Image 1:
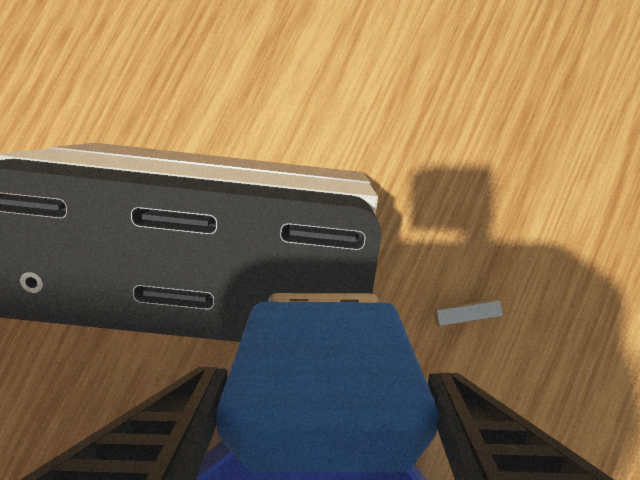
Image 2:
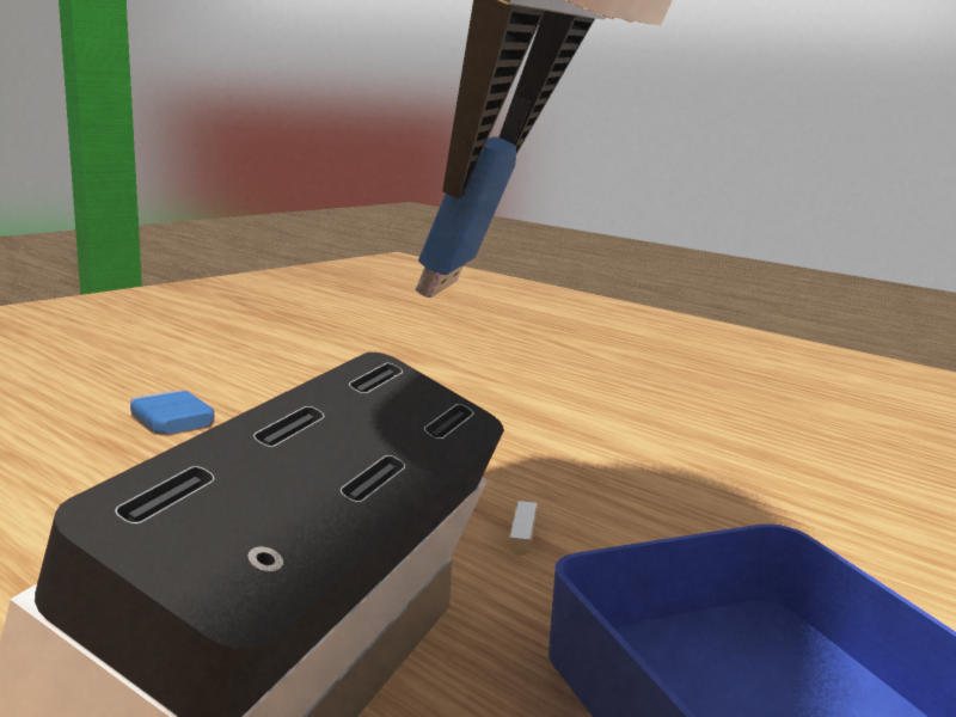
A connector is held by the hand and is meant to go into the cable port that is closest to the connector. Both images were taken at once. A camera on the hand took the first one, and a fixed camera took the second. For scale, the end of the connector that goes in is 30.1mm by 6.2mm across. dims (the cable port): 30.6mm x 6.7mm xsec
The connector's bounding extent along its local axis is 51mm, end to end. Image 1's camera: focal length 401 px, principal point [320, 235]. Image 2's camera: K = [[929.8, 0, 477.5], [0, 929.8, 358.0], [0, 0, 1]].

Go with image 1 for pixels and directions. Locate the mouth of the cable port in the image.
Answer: [322, 236]
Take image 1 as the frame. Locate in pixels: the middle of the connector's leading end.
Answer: [323, 303]
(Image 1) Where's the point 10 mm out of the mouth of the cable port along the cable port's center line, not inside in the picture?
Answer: [322, 244]
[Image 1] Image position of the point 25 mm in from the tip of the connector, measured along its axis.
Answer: [325, 355]
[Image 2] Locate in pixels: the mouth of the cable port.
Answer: [376, 377]
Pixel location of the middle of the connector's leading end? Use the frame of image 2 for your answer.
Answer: [436, 285]
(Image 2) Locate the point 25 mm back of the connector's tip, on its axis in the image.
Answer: [465, 218]
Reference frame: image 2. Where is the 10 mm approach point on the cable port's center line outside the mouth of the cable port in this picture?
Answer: [386, 353]
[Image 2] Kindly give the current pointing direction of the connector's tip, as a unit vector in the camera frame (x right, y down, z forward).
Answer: [-0.38, 0.84, 0.37]
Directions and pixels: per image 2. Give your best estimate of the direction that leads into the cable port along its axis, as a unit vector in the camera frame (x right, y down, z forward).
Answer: [-0.37, 0.84, 0.39]
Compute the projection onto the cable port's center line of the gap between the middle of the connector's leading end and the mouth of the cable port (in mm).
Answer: 40.7
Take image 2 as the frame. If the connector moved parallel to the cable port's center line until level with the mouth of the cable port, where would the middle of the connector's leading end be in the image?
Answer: [395, 386]
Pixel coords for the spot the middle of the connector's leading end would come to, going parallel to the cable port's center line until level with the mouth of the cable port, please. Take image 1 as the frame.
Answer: [324, 255]
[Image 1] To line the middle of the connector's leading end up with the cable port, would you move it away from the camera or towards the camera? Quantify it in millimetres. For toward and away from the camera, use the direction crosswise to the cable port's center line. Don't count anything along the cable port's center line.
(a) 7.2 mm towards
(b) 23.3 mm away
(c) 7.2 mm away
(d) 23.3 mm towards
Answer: a
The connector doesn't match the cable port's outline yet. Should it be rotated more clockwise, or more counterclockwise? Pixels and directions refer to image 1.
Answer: It should be rotated more clockwise.
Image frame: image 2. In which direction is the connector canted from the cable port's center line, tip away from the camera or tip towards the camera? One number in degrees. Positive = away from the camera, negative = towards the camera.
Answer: -1
